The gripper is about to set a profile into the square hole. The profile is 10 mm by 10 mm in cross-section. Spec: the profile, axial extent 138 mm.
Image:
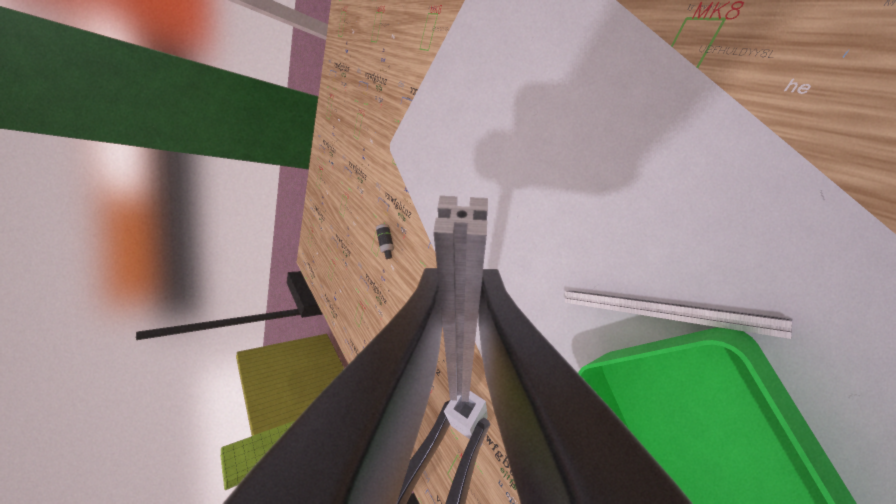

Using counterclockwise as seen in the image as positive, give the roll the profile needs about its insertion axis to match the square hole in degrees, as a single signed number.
-28

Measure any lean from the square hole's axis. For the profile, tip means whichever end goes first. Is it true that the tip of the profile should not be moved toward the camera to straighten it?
No

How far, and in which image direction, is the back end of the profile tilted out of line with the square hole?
4° to the right

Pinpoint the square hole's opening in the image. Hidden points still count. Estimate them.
[464, 406]

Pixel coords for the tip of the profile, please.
[460, 391]

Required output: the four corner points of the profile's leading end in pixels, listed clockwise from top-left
[451, 380], [469, 382], [468, 402], [450, 400]

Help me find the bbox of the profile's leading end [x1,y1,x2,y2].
[450, 380, 469, 402]

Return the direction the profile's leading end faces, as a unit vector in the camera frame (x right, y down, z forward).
[0.03, 0.61, 0.80]

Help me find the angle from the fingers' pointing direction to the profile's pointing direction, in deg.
51°

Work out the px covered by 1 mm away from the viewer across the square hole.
1.7

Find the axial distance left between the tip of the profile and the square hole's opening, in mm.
28.6 mm

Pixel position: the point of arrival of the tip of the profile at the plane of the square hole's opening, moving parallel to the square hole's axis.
[464, 406]

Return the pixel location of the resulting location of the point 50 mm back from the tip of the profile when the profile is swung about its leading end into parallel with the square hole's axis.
[448, 353]

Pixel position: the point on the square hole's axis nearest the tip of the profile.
[460, 391]
